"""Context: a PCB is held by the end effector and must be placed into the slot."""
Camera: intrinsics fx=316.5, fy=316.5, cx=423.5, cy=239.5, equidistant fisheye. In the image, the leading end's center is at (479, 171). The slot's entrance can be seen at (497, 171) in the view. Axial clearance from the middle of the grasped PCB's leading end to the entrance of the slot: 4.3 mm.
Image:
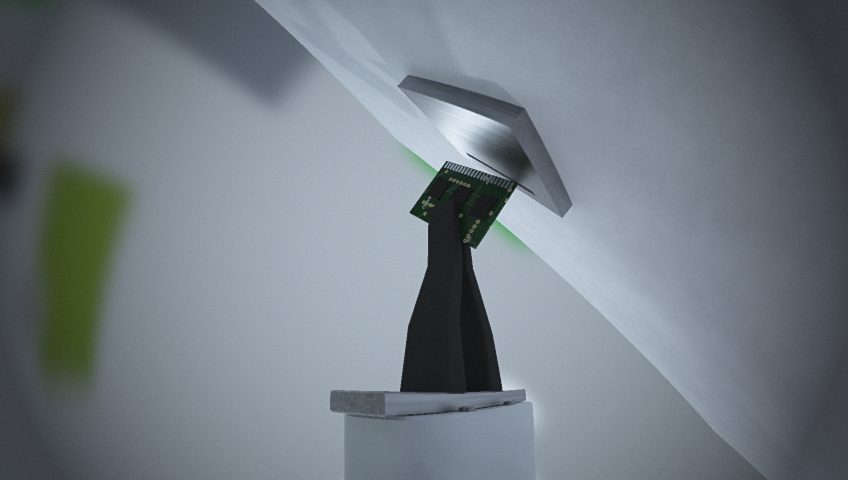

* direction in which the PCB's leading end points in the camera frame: [0.57, -0.82, 0.06]
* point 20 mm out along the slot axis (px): (468, 205)
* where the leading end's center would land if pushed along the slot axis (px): (485, 164)
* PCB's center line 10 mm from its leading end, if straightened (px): (464, 187)

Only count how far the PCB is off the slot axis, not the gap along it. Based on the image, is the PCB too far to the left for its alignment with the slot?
Yes

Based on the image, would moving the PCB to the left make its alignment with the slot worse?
Yes

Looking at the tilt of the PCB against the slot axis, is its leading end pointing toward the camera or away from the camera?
away

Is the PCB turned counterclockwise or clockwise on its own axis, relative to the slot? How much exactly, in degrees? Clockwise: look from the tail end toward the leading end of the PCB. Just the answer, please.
0°

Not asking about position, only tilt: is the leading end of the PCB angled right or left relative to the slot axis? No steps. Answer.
left

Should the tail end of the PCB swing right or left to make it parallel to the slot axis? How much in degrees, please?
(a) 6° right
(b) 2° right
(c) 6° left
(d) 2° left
c

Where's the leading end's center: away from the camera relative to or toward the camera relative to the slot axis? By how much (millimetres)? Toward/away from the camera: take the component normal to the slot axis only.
Hard to tell from this view: probably between 4.0 mm away and 14.0 mm away. A closer look or another angle would help.
